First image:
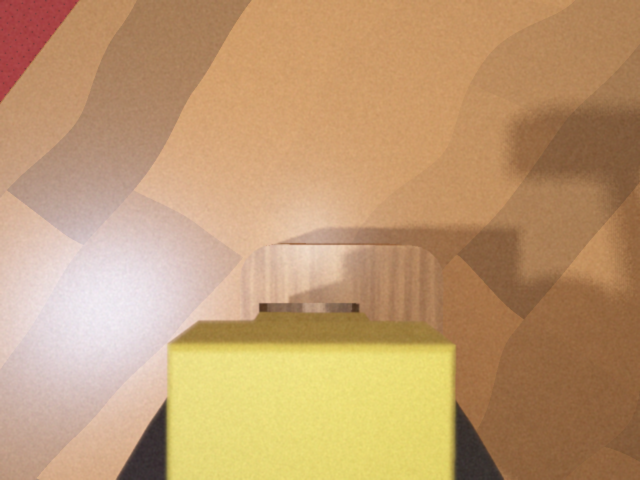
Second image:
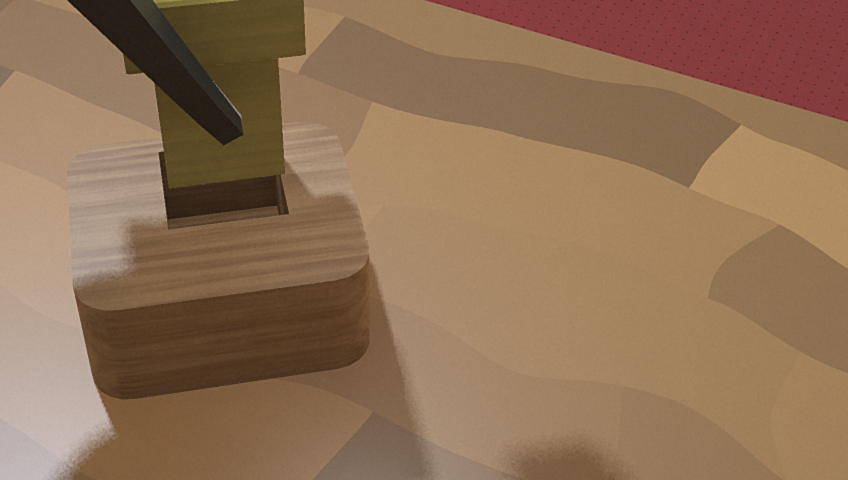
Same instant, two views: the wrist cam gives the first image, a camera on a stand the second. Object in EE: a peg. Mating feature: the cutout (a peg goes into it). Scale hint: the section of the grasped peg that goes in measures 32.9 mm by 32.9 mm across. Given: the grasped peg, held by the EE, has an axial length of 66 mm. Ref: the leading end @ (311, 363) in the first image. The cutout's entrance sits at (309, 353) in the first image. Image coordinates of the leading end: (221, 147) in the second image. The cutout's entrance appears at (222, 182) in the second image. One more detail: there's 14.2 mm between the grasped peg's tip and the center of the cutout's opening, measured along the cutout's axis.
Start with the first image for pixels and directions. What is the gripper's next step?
Move the peg 1 mm left. Then push it straight in.

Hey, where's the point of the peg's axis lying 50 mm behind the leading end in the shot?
(311, 440)

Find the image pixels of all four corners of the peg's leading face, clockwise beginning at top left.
(263, 315), (360, 315), (359, 411), (263, 411)

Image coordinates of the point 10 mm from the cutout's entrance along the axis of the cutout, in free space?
(309, 361)

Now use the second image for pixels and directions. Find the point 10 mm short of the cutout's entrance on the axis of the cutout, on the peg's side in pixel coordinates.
(219, 156)

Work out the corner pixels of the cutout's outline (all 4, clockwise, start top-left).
(158, 152), (272, 138), (289, 214), (168, 229)

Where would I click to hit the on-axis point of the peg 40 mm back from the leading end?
(209, 34)

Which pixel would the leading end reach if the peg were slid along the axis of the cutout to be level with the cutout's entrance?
(224, 183)

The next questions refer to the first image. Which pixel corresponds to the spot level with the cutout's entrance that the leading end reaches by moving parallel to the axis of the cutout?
(311, 351)

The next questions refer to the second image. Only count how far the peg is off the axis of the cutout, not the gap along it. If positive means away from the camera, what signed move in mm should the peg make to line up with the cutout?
+1 mm

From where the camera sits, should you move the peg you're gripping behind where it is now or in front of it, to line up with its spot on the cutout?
Behind
